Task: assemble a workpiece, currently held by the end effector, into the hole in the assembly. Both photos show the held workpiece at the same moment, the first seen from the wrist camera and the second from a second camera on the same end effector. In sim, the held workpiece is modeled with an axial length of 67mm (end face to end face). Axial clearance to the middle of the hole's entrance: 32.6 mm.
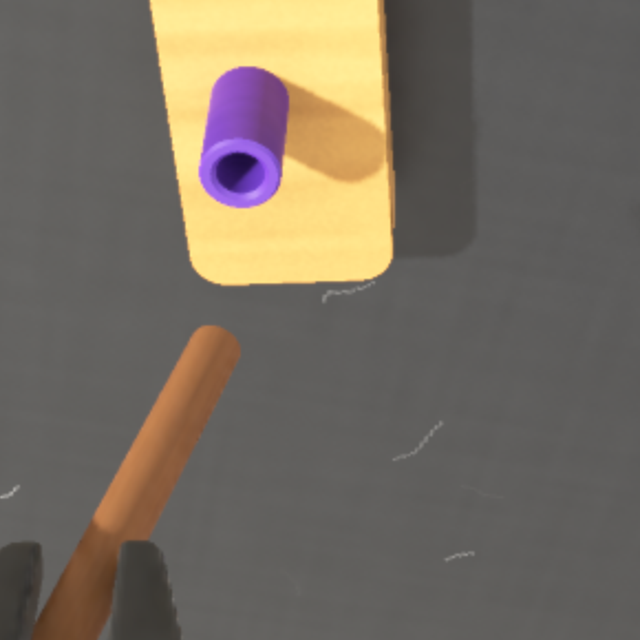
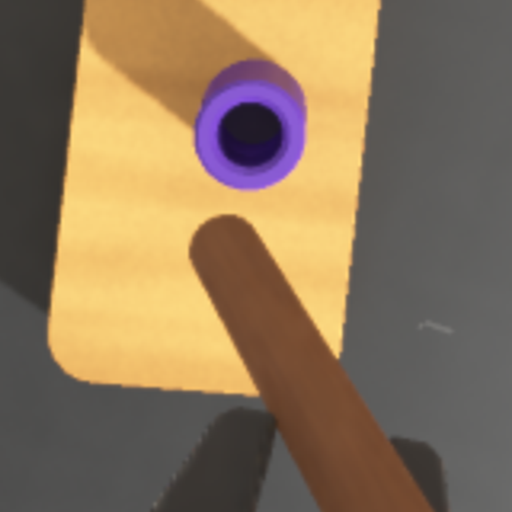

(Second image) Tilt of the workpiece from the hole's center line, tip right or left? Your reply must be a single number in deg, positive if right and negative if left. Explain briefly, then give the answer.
Tip at (224, 248)
30 mm back along its center line: (310, 397)
If it were straight, that would be at (206, 345)
The difference has a component of 102.9 px right
At about 17.57 px/mm, that's 102.9 / 17.57 = 5.9 mm
Its back end leans asin(5.9 / 30) = 11° that way, so its tip points left
So: -11
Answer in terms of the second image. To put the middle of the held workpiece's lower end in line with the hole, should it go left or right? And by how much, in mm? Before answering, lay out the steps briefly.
Tip at (224, 248), hole at (249, 135)
Gap along the axis ≈ 32.6 mm
Pushed straight in, it lands at (238, 175)
Its miss has a component of 11.6 px left
Scale that way ≈ 12.46 px/mm
Offset = 11.6 / 12.46 = 0.9 mm
So: 0.9 mm right
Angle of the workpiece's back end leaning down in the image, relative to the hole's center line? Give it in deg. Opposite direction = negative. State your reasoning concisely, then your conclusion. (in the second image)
Tip at (224, 248)
30 mm back along its center line: (310, 397)
If it were straight, that would be at (206, 345)
The difference has a component of 58.5 px down in the image
At about 17.31 px/mm, that's 58.5 / 17.31 = 3.4 mm
Its back end leans asin(3.4 / 30) = 7° that way, so its tip points up in the image
So: 7
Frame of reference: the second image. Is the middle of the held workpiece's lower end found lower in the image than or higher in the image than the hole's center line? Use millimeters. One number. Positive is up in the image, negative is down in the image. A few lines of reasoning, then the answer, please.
Tip at (224, 248), hole at (249, 135)
Gap along the axis ≈ 32.6 mm
Pushed straight in, it lands at (238, 175)
Its miss has a component of 39.2 px down in the image
Scale that way ≈ 12.28 px/mm
Offset = 39.2 / 12.28 = 3.2 mm
So: -3.2
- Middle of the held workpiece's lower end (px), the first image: (215, 347)
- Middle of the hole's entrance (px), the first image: (239, 176)
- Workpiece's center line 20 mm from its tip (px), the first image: (146, 479)
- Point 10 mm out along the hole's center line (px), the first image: (232, 231)
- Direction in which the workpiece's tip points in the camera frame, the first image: [0.26, -0.61, 0.75]
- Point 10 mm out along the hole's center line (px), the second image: (246, 153)
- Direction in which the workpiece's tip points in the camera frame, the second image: [-0.33, -0.12, 0.94]
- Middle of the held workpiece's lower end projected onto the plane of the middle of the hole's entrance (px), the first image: (241, 150)
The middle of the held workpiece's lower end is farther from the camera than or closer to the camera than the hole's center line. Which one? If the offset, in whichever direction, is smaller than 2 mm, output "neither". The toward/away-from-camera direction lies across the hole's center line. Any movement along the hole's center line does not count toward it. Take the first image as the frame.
Closer
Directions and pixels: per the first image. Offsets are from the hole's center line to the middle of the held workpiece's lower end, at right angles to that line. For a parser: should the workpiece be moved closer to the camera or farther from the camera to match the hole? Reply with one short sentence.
It should be moved farther from the camera.
